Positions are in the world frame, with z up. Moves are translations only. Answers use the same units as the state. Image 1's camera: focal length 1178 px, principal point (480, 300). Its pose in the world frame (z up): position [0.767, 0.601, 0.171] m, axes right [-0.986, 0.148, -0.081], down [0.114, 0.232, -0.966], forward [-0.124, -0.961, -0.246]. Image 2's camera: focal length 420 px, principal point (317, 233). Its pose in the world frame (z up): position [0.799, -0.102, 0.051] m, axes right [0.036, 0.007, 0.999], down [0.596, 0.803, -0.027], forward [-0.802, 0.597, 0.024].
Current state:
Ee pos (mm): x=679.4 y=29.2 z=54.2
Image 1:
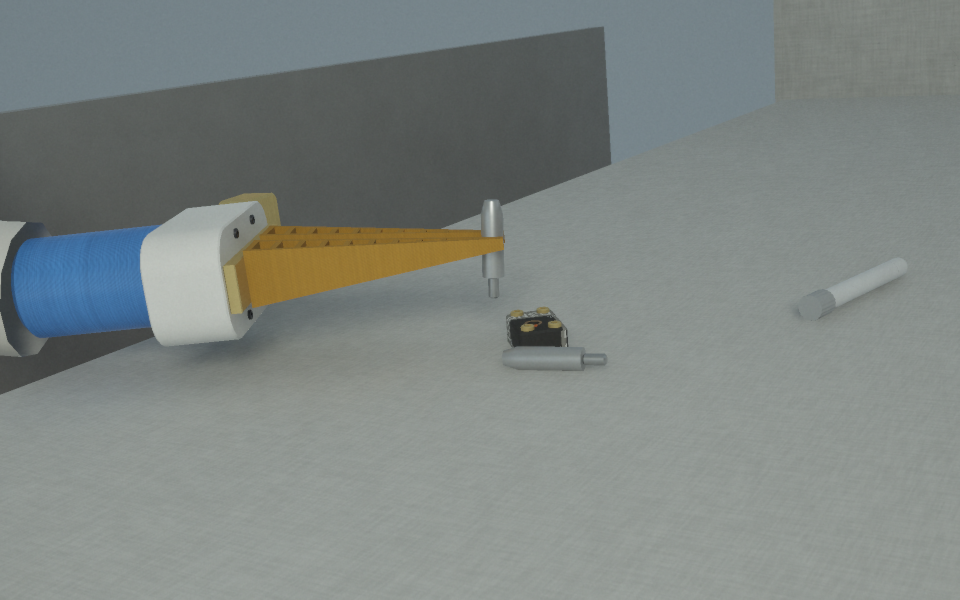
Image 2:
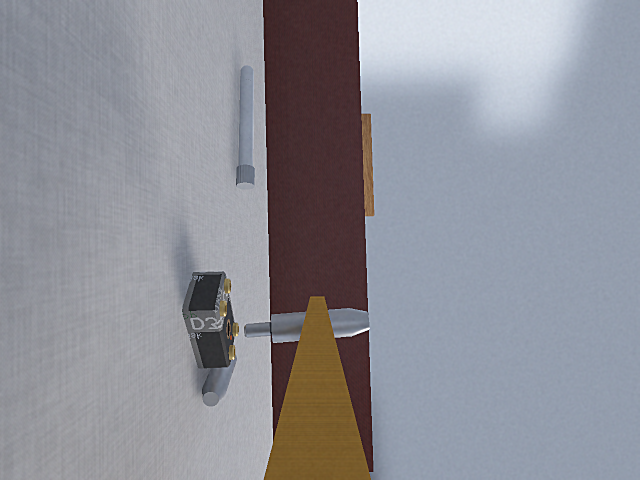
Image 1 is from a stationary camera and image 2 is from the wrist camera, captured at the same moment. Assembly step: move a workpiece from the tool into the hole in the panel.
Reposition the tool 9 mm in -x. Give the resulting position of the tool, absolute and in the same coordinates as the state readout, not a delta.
x=670.4 y=29.2 z=54.2
